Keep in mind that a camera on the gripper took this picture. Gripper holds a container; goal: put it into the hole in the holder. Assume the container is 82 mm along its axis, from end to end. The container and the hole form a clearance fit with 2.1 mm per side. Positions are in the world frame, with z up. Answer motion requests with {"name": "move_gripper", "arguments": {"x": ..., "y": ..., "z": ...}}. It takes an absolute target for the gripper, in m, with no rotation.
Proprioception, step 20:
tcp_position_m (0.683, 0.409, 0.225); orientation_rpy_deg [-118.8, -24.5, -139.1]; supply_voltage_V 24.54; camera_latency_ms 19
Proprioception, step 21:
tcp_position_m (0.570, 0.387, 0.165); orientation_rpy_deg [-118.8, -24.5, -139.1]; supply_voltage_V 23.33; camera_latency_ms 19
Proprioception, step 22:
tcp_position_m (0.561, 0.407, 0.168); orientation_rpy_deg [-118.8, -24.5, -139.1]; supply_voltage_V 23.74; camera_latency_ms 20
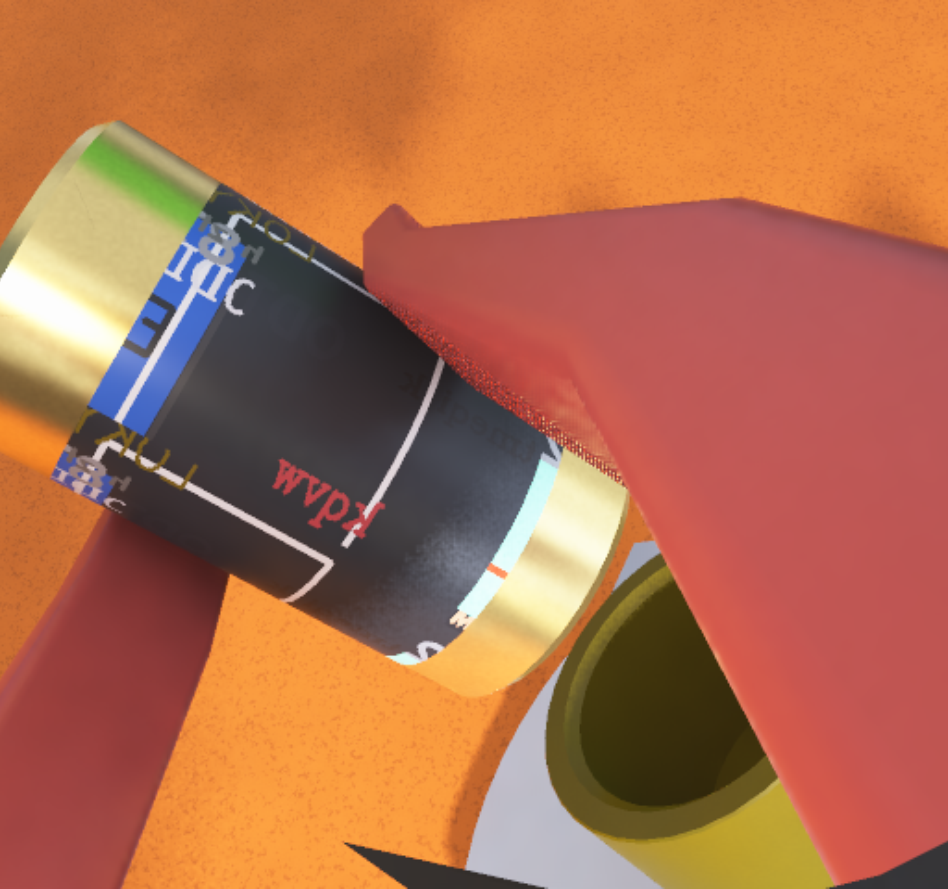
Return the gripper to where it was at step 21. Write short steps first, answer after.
Now at (0.561, 0.407, 0.168)
Move by (0.009, -0.020, -0.003)
x: 0.561 + 0.009 = 0.570
y: 0.407 - 0.020 = 0.387
z: 0.168 - 0.003 = 0.165
Final answer: {"name": "move_gripper", "arguments": {"x": 0.570, "y": 0.387, "z": 0.165}}
